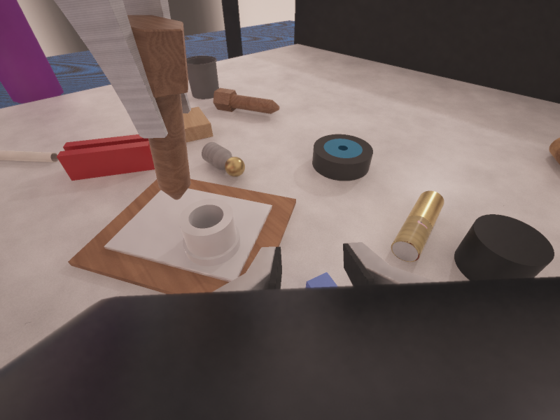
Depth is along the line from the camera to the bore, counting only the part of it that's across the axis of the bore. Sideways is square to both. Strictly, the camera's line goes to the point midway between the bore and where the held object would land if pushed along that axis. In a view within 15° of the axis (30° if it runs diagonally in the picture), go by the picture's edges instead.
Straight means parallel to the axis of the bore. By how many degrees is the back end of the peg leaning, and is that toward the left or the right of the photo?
7°, toward the right.
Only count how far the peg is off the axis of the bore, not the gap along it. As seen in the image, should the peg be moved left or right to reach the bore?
Right
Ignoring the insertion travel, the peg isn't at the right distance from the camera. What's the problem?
It's too far from the camera.
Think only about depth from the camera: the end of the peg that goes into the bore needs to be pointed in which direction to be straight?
Toward the camera
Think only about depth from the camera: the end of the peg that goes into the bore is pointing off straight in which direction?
Away from the camera
